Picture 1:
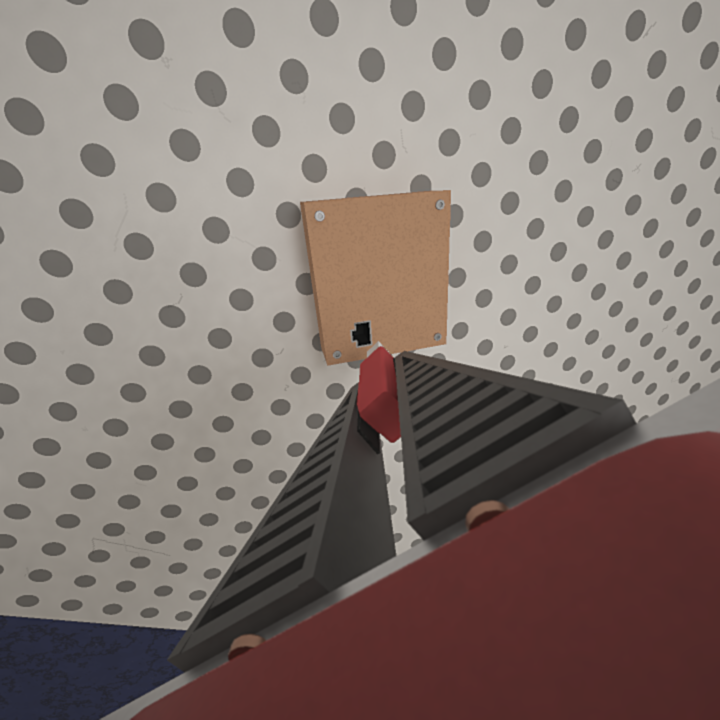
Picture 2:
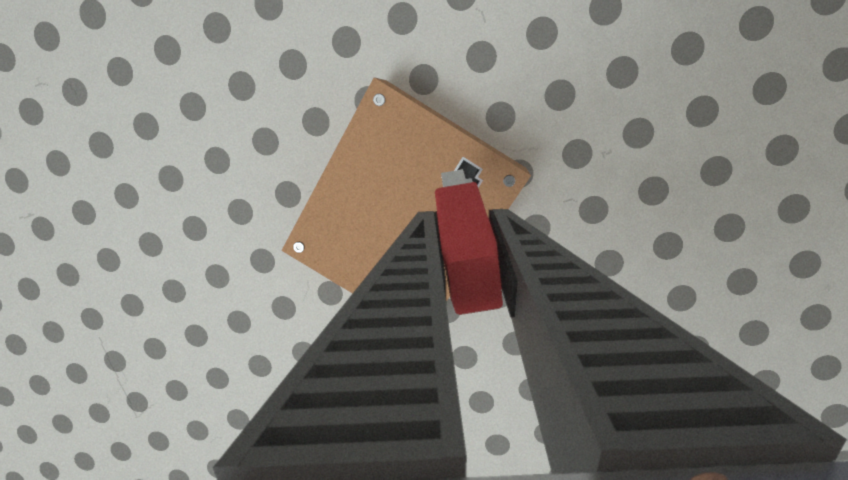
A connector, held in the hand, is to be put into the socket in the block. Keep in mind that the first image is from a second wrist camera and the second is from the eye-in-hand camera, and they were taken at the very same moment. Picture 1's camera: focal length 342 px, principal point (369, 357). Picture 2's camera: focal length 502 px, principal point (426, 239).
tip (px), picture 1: (382, 355)
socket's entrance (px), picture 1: (363, 334)
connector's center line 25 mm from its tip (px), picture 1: (384, 378)
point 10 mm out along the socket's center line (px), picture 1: (368, 341)
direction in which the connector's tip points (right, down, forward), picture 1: [0.00, -0.33, 0.94]
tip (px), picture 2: (454, 188)
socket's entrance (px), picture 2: (462, 178)
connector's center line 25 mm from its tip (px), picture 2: (462, 225)
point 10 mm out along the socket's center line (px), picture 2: (461, 183)
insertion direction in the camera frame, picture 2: [0.11, -0.26, 0.96]
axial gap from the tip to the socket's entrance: 27 mm
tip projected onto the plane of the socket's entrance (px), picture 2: (458, 176)
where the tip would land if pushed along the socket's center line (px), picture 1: (366, 333)
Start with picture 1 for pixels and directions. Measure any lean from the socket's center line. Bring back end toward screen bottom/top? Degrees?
Toward screen bottom, 6°
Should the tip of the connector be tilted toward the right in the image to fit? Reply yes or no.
no
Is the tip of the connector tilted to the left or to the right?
The tip is tilted to the right.
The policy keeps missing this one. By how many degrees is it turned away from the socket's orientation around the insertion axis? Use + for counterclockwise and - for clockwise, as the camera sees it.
40°
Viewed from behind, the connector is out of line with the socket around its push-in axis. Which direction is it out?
Counterclockwise
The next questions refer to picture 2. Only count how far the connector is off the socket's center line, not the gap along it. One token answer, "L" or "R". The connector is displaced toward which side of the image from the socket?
L
